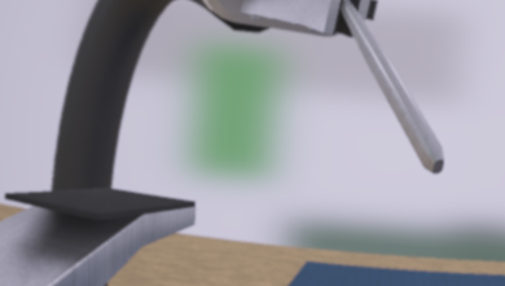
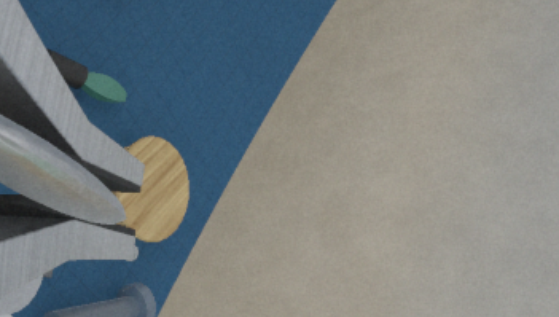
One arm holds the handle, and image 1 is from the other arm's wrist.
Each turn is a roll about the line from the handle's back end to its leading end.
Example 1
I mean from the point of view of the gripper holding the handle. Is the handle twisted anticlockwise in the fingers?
No
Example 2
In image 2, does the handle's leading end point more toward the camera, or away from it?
Away
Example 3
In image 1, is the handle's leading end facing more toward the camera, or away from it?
Toward
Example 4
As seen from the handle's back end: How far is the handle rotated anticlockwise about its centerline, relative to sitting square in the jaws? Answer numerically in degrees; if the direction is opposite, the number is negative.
-19.8
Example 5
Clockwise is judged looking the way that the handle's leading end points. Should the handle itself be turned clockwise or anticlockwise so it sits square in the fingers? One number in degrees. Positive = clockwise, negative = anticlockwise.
-19.8
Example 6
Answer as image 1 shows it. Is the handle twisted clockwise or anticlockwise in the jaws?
Anticlockwise
